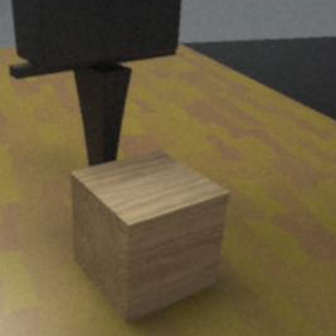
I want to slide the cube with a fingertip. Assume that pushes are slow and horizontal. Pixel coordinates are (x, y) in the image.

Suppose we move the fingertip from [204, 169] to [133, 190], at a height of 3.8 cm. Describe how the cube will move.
It slides, and turns counterclockwise by about 20° (seen from above).
